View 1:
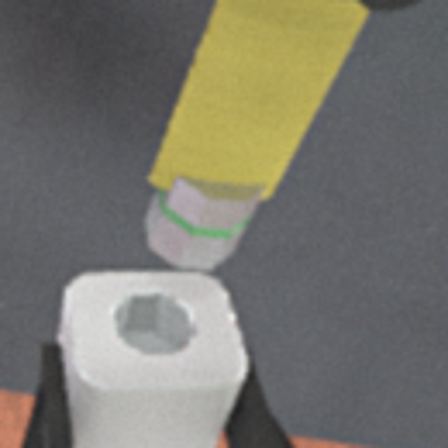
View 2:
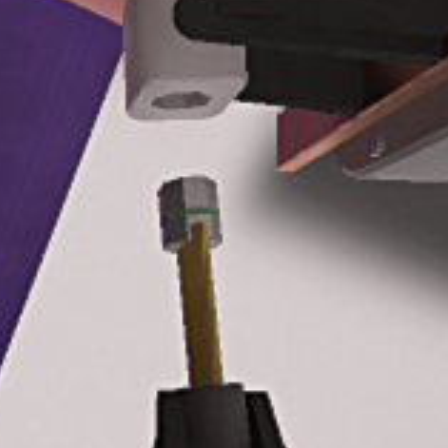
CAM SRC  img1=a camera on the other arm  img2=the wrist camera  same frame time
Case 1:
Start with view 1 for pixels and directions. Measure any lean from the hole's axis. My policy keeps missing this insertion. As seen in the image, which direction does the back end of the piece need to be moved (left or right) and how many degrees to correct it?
Left, 7 degrees

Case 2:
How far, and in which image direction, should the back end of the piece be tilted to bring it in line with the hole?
7° to the left

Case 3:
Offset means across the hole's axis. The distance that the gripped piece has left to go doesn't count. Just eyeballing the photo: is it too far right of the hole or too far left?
It's too far right.
